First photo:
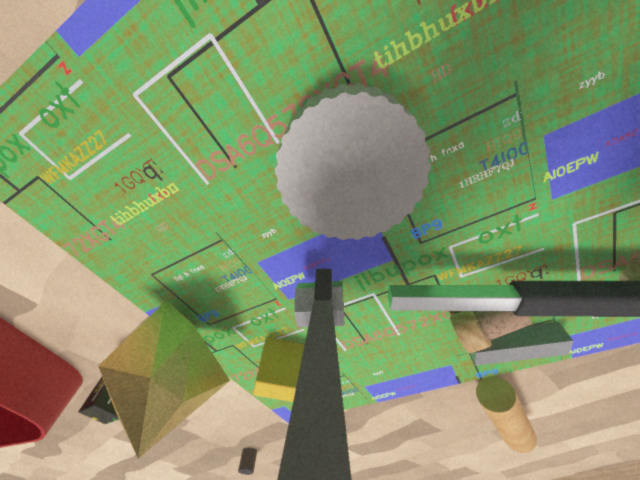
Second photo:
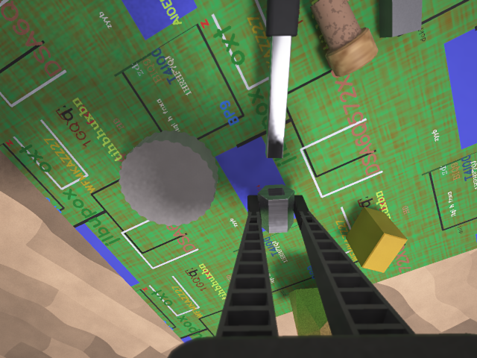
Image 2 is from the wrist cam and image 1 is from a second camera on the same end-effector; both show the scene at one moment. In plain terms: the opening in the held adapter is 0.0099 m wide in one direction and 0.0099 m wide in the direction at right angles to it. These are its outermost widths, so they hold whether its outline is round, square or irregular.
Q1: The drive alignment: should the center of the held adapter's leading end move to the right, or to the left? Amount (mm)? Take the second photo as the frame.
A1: 2.7 mm left

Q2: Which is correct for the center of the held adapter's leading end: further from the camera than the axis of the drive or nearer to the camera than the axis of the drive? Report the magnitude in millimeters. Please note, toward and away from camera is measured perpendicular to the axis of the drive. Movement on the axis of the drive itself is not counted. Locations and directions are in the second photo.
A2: 0.9 mm nearer

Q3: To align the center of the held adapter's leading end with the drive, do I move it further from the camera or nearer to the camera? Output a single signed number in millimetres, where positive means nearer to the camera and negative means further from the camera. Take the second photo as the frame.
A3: -0.9
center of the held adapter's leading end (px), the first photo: (343, 302)
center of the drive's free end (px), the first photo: (389, 297)
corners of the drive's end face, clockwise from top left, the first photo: (389, 284), (392, 297), (390, 310), (387, 297)
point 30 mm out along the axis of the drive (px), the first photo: (331, 297)
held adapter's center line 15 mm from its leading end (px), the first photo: (314, 303)
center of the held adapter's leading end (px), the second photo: (276, 191)
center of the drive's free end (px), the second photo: (273, 155)
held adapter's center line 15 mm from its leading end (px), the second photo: (276, 212)
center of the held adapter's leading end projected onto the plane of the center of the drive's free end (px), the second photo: (278, 156)
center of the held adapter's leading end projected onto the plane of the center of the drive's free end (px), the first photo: (389, 302)
